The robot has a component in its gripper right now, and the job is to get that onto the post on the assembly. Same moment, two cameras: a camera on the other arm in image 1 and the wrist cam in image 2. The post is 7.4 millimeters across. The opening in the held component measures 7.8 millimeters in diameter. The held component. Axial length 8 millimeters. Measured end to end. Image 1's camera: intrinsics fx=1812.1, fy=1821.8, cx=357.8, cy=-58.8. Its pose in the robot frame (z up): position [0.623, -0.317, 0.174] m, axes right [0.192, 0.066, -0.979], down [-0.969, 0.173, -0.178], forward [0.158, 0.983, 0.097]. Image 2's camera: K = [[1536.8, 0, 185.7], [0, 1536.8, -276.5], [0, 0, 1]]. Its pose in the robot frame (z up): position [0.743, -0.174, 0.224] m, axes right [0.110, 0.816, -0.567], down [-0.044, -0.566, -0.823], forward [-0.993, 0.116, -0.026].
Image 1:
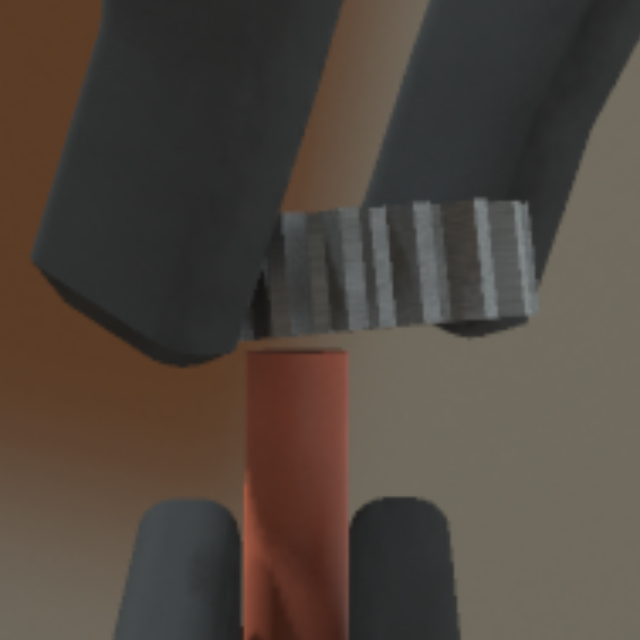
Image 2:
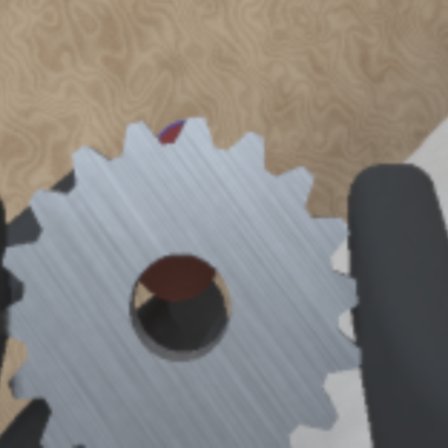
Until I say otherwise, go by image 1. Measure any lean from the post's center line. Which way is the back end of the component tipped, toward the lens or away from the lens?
Away from the lens
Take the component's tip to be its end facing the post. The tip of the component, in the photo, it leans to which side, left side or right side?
right
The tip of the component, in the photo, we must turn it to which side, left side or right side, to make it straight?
left
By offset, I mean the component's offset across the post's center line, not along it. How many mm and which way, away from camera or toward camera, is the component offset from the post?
1.7 mm toward the camera.
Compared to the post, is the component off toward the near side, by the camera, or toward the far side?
Toward the near side, 1.7 mm.
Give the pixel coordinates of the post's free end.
(296, 351)
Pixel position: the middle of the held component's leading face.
(339, 332)
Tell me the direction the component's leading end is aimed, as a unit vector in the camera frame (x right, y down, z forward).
[0.09, 0.97, -0.21]
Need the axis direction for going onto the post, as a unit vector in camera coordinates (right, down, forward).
[0.01, 0.98, -0.17]
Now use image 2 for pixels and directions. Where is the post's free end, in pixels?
(175, 254)
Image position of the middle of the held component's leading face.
(183, 300)
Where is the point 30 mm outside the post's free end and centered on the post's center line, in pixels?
(170, 315)
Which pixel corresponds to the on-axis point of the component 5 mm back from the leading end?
(181, 304)
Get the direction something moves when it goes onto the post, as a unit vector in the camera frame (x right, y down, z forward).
[0.00, 0.21, 0.98]
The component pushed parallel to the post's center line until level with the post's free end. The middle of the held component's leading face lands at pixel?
(183, 297)
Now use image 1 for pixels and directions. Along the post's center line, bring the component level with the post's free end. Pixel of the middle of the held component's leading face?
(339, 352)
